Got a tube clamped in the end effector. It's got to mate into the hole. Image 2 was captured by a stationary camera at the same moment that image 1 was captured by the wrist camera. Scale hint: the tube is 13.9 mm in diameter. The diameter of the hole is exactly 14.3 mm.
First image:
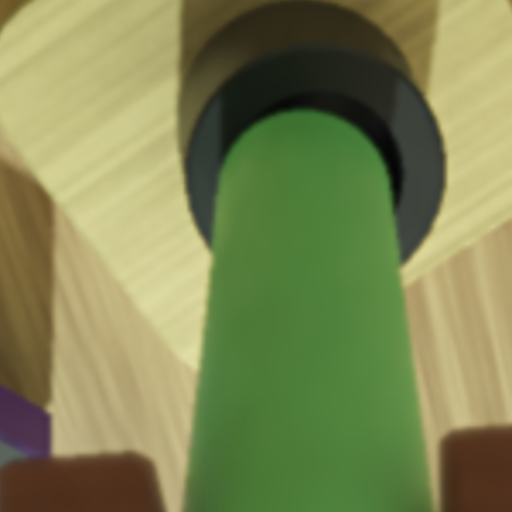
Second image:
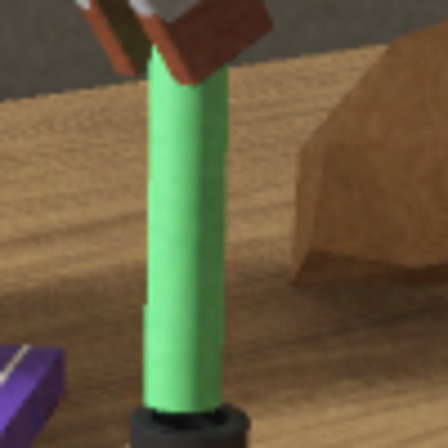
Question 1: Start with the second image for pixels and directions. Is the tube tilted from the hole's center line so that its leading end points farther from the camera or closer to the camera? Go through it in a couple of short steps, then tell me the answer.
If it were straight, the tube would be seen about 71° from end-on
It's seen about 77° from end-on
Its tail end leans 77 - 71 = 6° farther from the camera, so its leading end points closer to the camera
So: closer

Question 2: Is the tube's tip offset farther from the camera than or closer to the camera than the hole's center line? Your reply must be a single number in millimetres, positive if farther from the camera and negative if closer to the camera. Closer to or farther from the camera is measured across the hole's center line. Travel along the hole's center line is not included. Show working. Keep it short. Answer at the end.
The second image: leading end at (183, 403), hole at (189, 416)
The first image: leading end at (304, 198), hole at (317, 178)
Let g be the gap along the axis, d the offset away from the second image's camera, and s the offset to the right in the second image
s ≈ -1.3 mm
In the second image it looks 2.4 mm out along the axis: 0.94 g + 0.33 d = 2.4
In the first image it looks 1.1 mm out along the axis: 0.34 g - 0.64 d - 0.69 s = 1.1
Solving: g = 2.2 mm, d = 0.9 mm
So: +0.9

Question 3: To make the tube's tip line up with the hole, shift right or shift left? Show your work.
Leading end at (183, 403), hole at (189, 416)
Gap along the axis ≈ 2.2 mm
Pushed straight in, it lands at (182, 415)
Its miss has a component of 7.0 px left
Scale that way ≈ 5.53 px/mm
Offset = 7.0 / 5.53 = 1.3 mm
So: right
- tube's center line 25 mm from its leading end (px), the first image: (305, 303)
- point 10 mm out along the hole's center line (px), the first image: (331, 222)
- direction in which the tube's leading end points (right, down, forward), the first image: [-0.05, -0.52, 0.85]
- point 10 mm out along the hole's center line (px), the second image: (190, 364)
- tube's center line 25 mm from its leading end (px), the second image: (185, 267)
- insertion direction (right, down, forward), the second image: [0.00, 0.97, 0.26]
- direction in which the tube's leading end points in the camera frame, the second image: [-0.01, 0.99, 0.15]
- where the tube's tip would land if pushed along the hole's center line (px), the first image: (301, 188)

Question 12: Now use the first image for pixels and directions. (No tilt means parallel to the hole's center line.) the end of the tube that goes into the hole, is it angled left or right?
right
